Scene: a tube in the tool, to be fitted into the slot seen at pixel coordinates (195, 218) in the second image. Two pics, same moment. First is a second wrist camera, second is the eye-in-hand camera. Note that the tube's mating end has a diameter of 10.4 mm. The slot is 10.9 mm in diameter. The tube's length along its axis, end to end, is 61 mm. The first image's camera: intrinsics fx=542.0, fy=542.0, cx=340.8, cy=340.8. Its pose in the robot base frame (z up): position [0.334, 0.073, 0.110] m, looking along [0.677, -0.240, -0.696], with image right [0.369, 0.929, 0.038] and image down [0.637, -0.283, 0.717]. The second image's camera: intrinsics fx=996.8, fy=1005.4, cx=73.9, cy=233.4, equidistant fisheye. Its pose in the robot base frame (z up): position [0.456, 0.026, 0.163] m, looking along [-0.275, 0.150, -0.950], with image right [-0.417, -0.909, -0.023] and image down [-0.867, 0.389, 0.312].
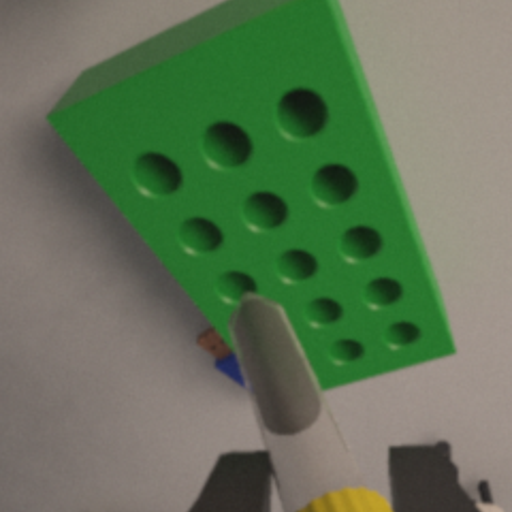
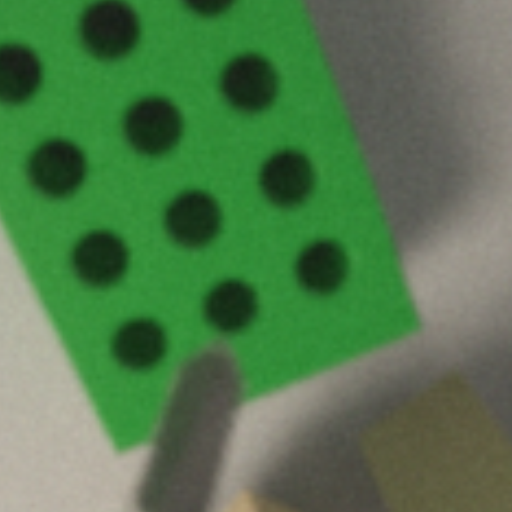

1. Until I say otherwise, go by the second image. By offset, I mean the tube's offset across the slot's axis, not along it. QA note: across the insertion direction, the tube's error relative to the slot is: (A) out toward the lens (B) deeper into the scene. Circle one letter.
B
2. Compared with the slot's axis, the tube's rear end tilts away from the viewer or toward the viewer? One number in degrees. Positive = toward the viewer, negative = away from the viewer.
-6.2
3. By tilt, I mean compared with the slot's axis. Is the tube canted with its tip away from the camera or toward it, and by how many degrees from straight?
Tip toward the camera, 6.2°
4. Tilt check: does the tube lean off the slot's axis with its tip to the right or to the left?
right
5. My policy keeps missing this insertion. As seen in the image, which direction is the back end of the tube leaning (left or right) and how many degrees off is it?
Left, 18.7 degrees
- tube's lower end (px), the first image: (248,298)
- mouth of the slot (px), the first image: (264,212)
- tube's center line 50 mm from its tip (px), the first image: (325,497)
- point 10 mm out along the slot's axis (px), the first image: (262,235)
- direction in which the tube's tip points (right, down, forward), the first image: [-0.32, -0.54, 0.78]
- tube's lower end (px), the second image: (221,344)
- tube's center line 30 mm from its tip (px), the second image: (177,482)
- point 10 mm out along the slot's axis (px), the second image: (201,236)
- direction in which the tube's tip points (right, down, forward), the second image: [0.30, -0.48, 0.83]
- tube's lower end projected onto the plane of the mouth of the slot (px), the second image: (196,253)
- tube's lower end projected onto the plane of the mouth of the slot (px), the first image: (261,189)
